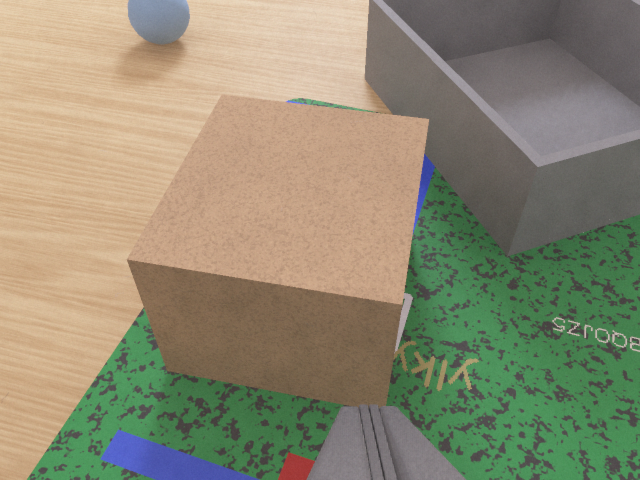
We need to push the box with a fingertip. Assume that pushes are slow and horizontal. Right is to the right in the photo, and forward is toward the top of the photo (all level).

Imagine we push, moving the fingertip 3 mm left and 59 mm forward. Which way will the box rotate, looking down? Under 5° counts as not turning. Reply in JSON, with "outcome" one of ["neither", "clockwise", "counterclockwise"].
{"outcome": "counterclockwise"}

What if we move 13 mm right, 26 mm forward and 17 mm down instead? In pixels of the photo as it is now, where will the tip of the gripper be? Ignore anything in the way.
(407, 368)

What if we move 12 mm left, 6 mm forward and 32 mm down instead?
(312, 467)
